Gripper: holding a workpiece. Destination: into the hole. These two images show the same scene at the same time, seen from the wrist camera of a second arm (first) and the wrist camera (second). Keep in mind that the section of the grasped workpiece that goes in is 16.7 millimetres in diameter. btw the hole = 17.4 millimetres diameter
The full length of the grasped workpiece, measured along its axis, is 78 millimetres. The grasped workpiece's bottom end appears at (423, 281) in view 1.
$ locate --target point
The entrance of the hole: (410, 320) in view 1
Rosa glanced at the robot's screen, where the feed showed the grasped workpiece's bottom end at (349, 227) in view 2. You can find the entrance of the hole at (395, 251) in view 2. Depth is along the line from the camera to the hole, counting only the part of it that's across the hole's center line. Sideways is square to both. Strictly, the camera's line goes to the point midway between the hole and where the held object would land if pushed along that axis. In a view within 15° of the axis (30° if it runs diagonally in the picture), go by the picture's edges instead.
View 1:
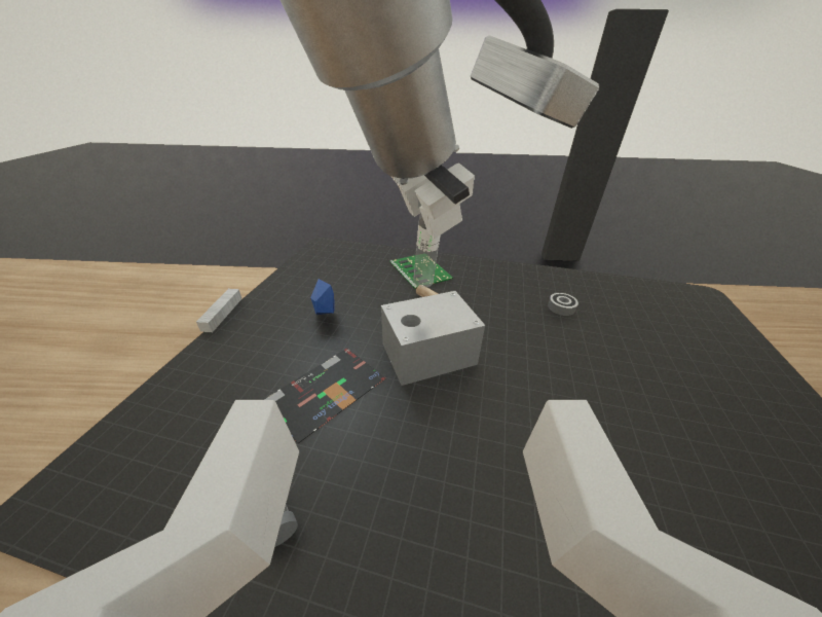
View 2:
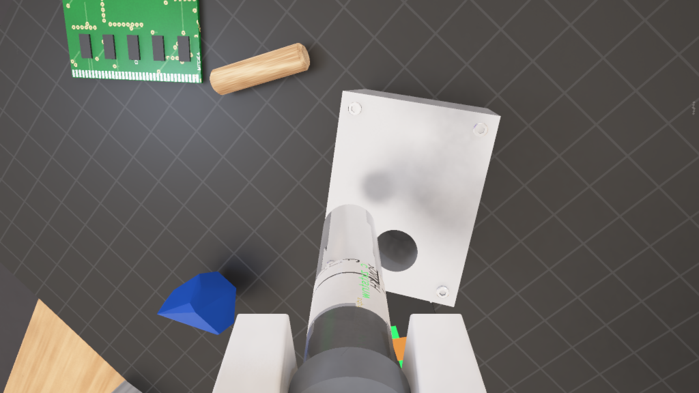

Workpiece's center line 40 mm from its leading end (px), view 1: (427, 243)
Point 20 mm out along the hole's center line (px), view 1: (411, 301)
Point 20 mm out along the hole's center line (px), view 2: (388, 272)
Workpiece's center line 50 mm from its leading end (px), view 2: (349, 320)
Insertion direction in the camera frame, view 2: [0.21, -0.25, 0.94]
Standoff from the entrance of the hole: 27.2 mm
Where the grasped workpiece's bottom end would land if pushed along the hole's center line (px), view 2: (364, 204)
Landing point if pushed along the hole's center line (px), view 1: (421, 307)
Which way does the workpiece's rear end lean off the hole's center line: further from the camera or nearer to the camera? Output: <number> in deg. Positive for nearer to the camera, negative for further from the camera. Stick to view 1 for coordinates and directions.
12.4
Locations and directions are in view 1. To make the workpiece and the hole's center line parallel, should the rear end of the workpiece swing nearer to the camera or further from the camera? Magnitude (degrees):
Further, 12.4 degrees
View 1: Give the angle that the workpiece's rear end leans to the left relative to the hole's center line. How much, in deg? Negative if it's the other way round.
-3.0
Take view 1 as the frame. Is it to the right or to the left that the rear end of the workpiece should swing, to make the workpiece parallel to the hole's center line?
Left
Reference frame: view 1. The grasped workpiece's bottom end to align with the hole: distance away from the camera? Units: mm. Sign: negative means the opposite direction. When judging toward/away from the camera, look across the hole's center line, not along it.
-19.7
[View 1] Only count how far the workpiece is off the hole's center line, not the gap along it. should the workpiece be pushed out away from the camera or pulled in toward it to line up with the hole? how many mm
pulled in toward the camera, 19.7 mm
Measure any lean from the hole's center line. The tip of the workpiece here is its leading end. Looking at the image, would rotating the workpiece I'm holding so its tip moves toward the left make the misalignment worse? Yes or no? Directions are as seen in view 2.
Yes
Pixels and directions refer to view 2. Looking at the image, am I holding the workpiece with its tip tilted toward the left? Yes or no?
Yes
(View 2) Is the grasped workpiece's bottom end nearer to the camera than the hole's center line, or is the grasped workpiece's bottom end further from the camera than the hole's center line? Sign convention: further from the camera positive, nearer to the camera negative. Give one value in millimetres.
-12.3
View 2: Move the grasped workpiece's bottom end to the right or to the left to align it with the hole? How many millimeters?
Right, 17.9 mm
